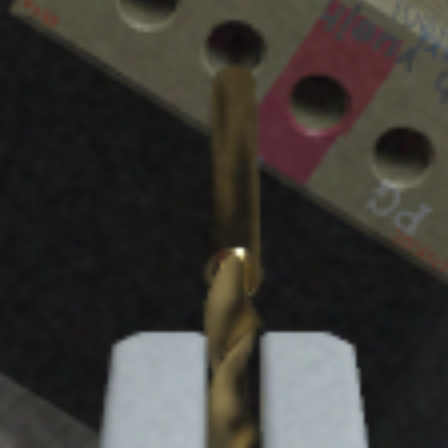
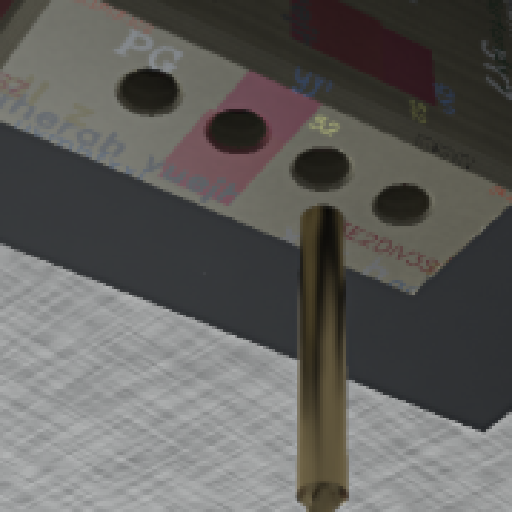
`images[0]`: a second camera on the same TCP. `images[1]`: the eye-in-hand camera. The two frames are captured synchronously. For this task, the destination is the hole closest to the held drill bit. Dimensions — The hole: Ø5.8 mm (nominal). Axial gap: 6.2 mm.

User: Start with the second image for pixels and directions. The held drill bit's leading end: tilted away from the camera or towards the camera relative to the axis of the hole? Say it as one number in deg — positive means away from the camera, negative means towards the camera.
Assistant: 0
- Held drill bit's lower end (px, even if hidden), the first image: (233,84)
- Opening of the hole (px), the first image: (233,52)
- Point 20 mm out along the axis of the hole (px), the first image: (234,163)
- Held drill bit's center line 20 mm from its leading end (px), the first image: (233,206)
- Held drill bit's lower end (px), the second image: (322,216)
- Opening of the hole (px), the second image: (322,169)
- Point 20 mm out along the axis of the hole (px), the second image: (322,337)
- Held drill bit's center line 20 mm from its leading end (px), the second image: (322,397)
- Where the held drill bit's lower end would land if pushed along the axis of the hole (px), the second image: (322,168)
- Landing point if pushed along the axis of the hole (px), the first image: (233,53)
